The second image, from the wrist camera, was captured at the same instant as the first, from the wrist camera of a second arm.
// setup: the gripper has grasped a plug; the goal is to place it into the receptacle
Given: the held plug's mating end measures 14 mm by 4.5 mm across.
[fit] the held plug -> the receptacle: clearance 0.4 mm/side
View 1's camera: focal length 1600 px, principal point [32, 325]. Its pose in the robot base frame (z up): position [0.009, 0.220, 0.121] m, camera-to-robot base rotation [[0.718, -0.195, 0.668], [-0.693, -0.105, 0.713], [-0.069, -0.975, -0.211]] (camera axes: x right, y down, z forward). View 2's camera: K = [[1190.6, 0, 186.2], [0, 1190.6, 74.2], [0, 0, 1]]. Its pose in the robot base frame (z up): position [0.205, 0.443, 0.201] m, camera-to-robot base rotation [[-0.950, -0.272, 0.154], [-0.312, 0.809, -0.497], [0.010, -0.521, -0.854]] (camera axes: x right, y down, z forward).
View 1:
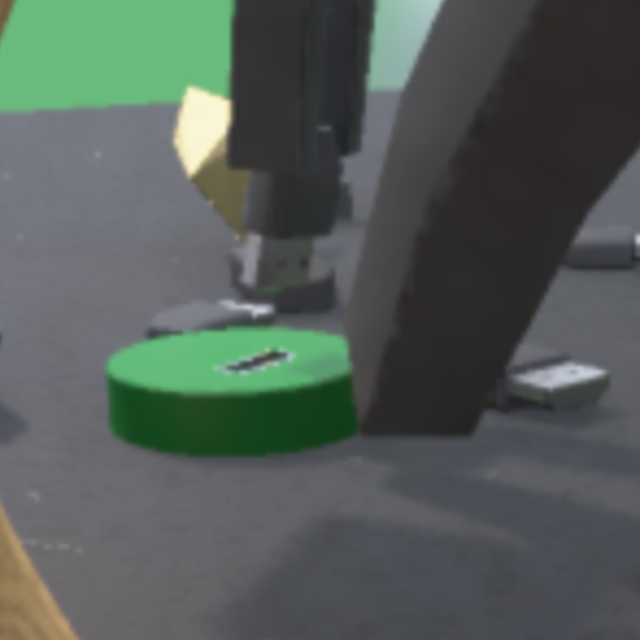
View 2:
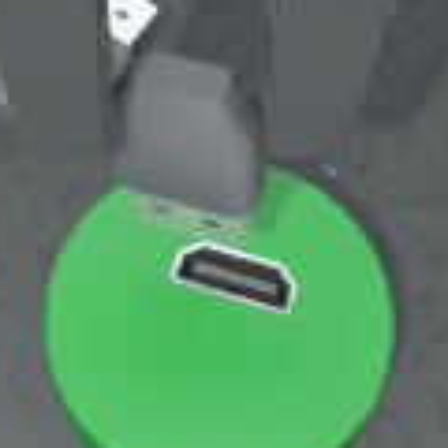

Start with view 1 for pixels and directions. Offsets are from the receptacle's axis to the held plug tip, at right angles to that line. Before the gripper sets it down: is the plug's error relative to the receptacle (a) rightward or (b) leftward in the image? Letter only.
a

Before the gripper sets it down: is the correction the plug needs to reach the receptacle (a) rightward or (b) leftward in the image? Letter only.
b

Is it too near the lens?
No

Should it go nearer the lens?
Yes
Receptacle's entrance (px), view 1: [258, 361]
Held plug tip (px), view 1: [278, 285]
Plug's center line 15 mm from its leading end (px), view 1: [292, 197]
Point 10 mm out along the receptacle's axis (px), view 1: [256, 303]
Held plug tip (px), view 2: [195, 221]
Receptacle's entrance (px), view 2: [235, 275]
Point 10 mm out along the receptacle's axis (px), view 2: [239, 244]
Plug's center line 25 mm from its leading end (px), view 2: [181, 88]
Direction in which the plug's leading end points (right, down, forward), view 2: [0.07, 0.66, 0.75]
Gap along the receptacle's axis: 12 mm
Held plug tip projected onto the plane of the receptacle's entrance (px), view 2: [193, 260]
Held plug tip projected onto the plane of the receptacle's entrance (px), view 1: [281, 354]
